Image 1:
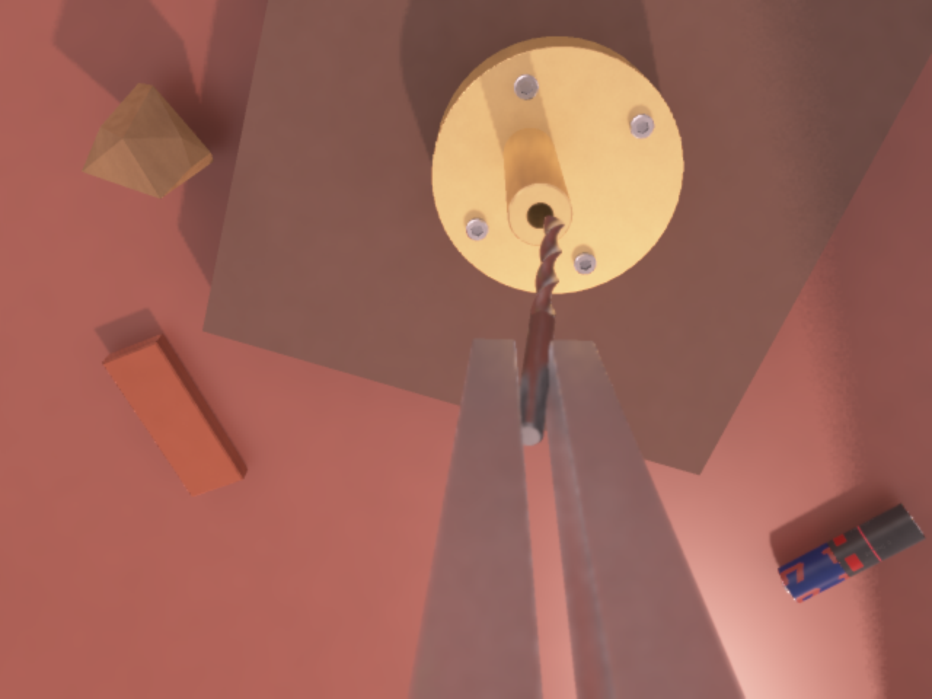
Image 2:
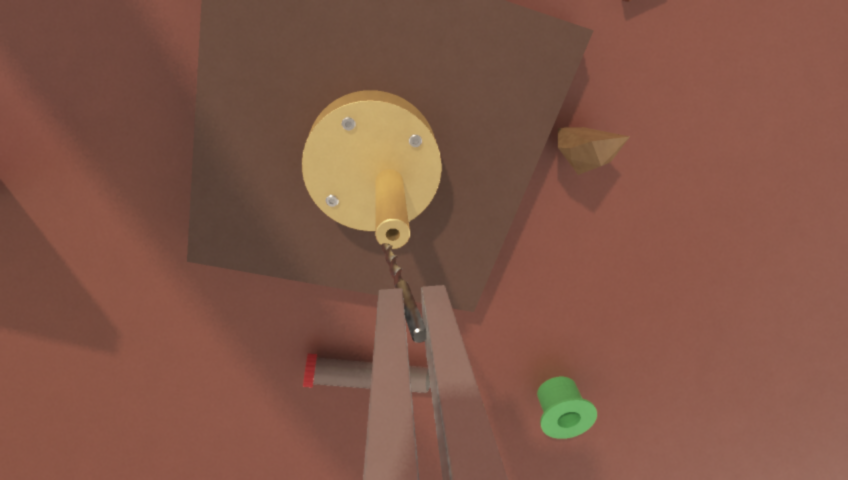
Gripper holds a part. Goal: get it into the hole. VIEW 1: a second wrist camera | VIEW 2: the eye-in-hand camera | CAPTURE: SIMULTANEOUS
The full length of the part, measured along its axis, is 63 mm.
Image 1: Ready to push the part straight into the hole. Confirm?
No. Tilt the part's back end 9° right and 7° to the near side, pivoting on its leading end. Shift the part 2.6 mm left. Then slide it straight in.
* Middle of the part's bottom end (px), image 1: (554, 221)
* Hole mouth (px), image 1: (540, 215)
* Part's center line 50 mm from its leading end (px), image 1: (535, 379)
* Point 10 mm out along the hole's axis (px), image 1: (543, 232)
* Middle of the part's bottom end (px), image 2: (387, 245)
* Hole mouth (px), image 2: (392, 234)
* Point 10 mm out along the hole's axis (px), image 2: (393, 248)
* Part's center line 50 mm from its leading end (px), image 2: (411, 311)
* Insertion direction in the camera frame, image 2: [-0.09, -0.50, 0.86]
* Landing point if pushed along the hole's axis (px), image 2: (386, 237)
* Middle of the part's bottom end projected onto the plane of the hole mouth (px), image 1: (552, 211)

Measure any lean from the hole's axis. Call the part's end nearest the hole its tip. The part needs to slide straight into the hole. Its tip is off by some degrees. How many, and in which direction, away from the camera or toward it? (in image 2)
9 degrees, away from the camera.

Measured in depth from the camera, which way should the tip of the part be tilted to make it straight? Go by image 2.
Toward the camera
